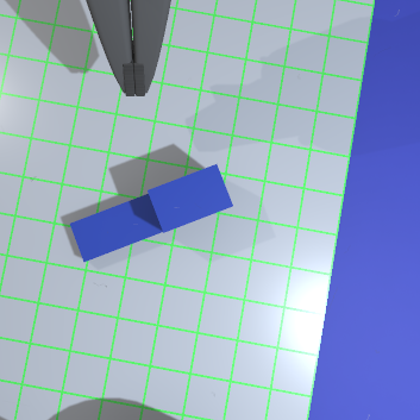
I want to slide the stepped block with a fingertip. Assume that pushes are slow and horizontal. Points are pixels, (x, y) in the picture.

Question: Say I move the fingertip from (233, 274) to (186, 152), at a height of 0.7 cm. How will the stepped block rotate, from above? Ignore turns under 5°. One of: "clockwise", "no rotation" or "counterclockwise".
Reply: counterclockwise
